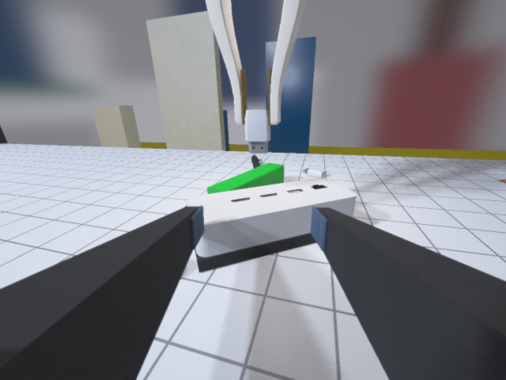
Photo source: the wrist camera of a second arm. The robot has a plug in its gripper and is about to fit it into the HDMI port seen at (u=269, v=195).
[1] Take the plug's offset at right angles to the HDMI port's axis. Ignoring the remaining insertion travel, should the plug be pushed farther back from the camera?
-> No.

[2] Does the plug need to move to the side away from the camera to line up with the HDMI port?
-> No

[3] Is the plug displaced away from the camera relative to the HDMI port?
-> Yes

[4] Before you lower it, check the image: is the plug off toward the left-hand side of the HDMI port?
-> Yes

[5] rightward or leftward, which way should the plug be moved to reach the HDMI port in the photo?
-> rightward
